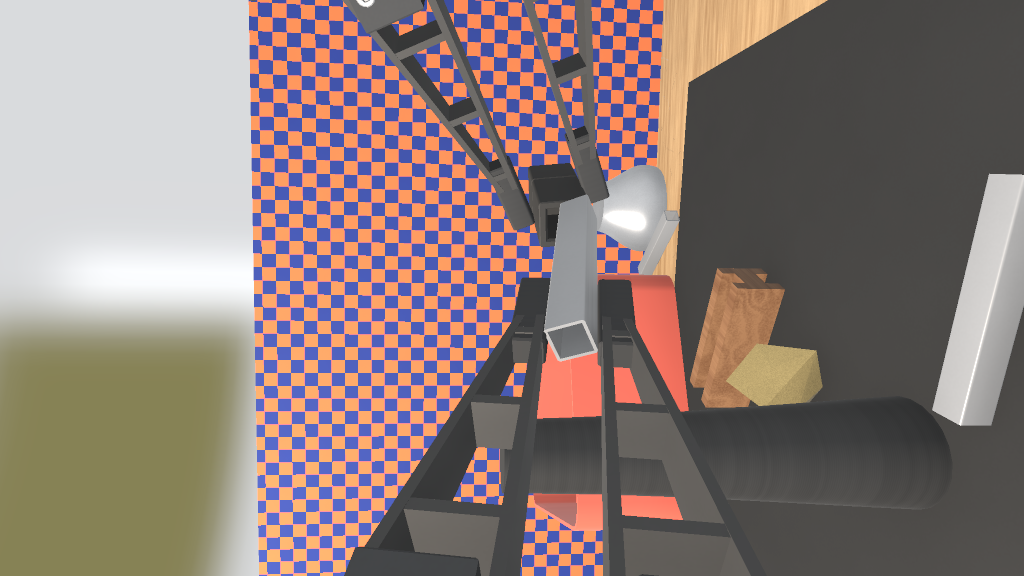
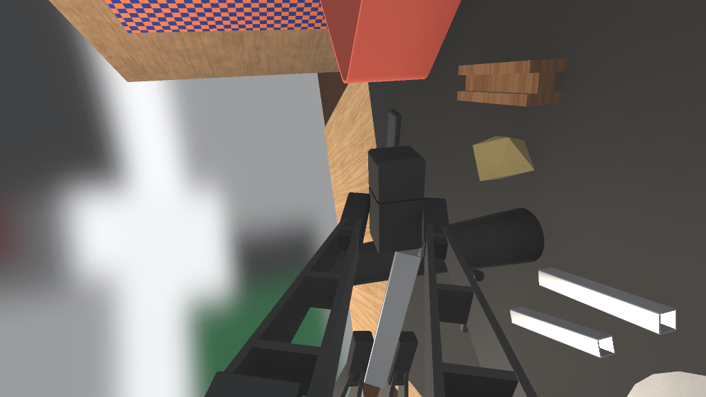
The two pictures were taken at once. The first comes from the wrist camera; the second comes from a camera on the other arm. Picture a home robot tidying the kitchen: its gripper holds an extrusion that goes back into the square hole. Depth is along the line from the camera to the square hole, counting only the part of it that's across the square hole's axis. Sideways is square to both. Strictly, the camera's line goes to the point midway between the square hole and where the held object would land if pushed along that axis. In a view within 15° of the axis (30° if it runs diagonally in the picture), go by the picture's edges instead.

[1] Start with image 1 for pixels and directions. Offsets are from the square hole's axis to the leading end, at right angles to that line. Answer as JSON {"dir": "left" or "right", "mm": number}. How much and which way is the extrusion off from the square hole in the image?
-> {"dir": "right", "mm": 6.0}
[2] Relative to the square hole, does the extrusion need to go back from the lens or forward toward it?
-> Back from the lens, 3.1 mm.
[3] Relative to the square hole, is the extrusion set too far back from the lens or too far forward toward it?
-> Too far forward toward the lens, 3.1 mm.
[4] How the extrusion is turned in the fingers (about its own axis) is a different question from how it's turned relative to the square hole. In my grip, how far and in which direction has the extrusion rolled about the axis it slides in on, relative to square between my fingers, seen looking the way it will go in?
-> 21° counterclockwise
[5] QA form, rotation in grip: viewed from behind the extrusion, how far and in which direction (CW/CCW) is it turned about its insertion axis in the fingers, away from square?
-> 21° CCW
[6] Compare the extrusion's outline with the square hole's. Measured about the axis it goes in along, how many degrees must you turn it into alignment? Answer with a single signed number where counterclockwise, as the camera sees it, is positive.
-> -21 degrees
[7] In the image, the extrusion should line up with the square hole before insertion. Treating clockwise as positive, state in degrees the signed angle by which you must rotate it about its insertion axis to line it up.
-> +21°
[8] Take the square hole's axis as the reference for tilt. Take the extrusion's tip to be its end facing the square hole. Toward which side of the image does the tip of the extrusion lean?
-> Right
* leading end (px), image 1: (578, 211)
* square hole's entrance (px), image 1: (564, 224)
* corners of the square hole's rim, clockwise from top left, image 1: (547, 210), (580, 207), (580, 237), (548, 239)
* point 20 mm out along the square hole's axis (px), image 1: (574, 252)
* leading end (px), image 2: (409, 248)
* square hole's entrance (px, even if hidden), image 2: (394, 240)
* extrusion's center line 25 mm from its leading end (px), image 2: (396, 299)
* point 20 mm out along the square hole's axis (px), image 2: (394, 280)
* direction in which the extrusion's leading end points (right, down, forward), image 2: [0.16, -0.91, -0.38]
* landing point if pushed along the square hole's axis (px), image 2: (409, 245)
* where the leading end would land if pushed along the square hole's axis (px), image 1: (577, 209)
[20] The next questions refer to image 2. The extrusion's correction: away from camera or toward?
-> Away from the camera.
